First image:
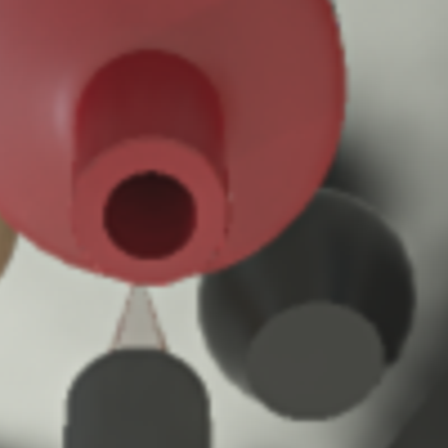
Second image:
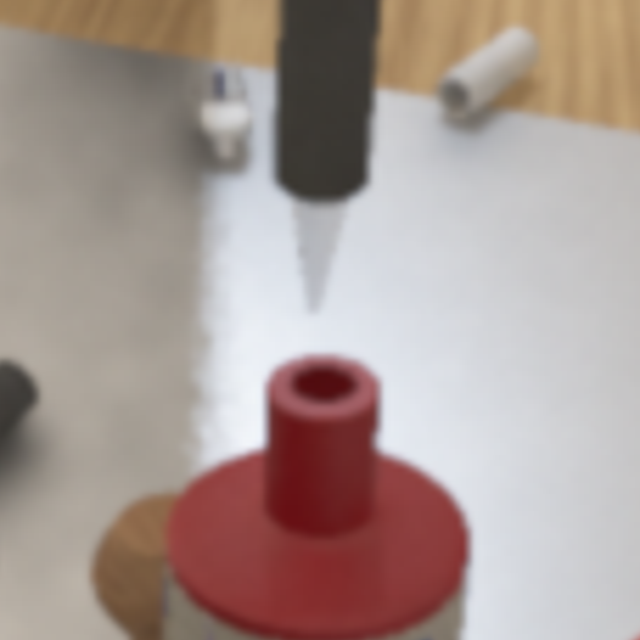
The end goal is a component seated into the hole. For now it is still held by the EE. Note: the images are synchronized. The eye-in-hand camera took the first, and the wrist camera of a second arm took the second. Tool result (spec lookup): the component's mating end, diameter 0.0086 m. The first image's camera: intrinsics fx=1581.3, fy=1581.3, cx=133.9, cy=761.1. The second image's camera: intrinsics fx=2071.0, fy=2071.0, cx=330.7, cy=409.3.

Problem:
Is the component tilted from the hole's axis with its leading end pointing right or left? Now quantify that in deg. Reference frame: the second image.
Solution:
Left, 1°
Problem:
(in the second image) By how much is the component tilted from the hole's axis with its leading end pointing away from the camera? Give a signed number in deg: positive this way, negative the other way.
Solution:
0
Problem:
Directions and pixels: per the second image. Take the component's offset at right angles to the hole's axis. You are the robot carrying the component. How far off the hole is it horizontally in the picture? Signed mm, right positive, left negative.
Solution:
-1.8 mm
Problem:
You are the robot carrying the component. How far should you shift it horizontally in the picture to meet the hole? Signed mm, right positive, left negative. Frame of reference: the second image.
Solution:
+1.8 mm
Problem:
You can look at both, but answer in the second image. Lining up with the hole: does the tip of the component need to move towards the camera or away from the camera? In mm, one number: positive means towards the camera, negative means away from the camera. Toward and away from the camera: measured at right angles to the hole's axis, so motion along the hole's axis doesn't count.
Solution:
1.8
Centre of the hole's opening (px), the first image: [150, 216]
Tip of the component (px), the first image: [138, 291]
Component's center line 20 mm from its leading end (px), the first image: [138, 403]
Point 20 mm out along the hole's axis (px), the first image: [151, 320]
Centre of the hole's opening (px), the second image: [323, 384]
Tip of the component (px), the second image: [313, 312]
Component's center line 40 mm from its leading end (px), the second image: [327, 47]
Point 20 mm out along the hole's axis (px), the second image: [328, 262]
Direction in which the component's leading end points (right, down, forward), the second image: [-0.05, 0.82, 0.57]
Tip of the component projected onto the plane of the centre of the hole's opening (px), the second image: [311, 376]
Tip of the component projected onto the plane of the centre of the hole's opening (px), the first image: [138, 237]
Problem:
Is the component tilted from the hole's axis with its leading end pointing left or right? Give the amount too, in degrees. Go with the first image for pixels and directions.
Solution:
0°
